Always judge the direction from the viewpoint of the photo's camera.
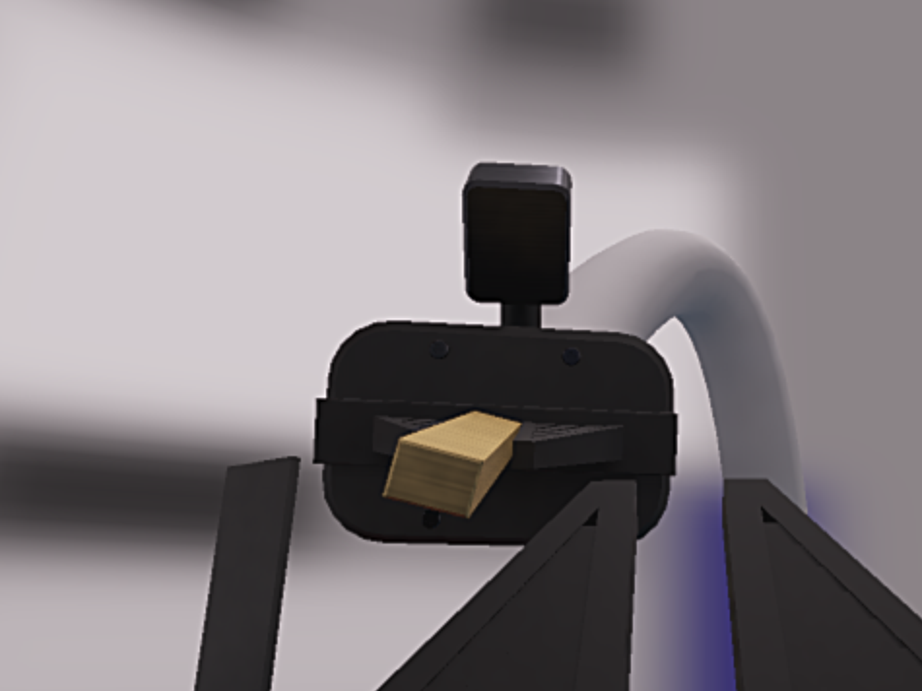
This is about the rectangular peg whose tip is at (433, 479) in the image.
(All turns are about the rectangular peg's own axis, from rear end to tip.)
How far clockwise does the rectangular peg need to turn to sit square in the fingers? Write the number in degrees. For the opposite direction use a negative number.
-12.8
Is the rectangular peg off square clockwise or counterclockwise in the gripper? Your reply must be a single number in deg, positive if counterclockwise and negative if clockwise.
-12.8
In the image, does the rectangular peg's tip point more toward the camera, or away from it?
toward
